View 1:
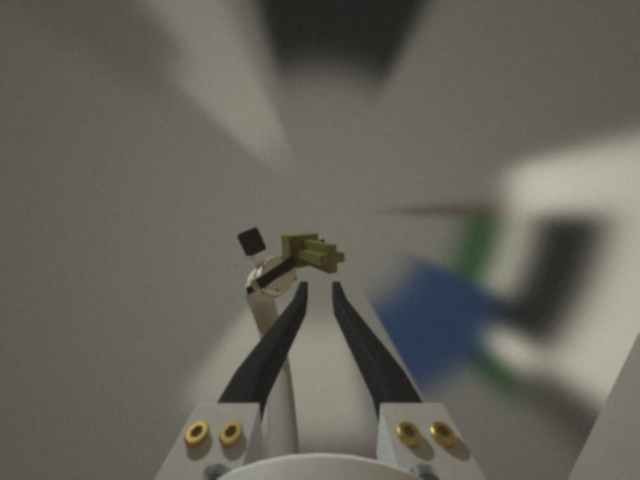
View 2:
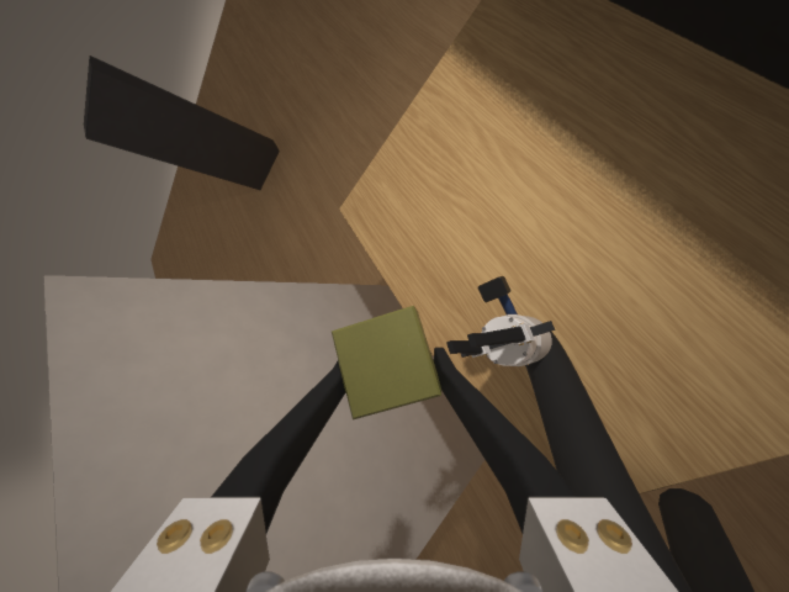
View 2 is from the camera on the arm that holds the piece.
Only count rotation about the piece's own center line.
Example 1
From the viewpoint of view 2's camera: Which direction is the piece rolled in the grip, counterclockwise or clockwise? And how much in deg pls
Counterclockwise, 16°
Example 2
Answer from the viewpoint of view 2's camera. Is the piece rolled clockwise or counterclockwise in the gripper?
Counterclockwise
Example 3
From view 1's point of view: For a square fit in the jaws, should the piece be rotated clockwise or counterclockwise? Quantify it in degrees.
Counterclockwise, 16°
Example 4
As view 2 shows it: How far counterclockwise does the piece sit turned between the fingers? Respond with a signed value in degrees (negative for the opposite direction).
16
